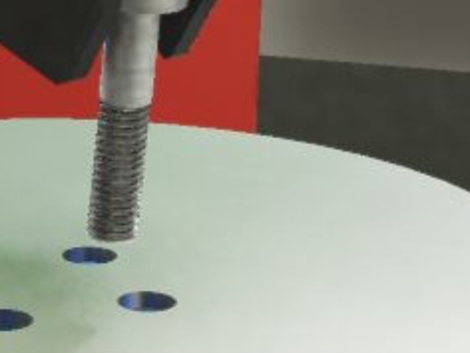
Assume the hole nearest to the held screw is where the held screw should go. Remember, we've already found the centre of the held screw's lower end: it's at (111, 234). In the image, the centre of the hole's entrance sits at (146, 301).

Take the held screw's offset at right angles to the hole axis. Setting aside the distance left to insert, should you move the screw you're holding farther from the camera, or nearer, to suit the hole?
Farther
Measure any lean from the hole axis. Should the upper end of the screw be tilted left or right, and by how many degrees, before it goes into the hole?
Left, 4 degrees
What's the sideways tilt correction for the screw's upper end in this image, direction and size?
Left, 4°
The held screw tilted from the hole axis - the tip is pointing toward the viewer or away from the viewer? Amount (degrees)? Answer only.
6 degrees away
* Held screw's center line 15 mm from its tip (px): (123, 111)
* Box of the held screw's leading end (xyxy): [86, 224, 136, 245]
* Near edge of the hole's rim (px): (146, 312)
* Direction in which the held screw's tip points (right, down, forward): [-0.11, 0.90, 0.41]
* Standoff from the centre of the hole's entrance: 9.0 mm
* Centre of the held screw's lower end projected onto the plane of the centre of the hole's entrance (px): (110, 308)
